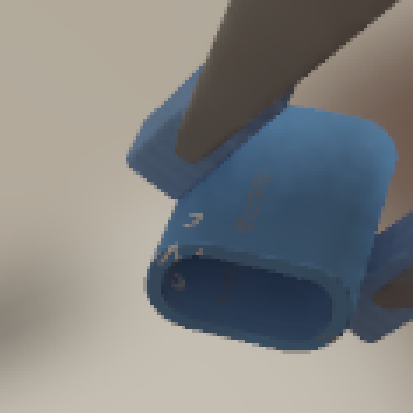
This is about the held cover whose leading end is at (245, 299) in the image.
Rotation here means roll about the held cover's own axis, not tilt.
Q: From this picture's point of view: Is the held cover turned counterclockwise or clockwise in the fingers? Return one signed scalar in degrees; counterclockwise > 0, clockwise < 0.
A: 30
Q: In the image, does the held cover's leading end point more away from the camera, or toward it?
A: toward
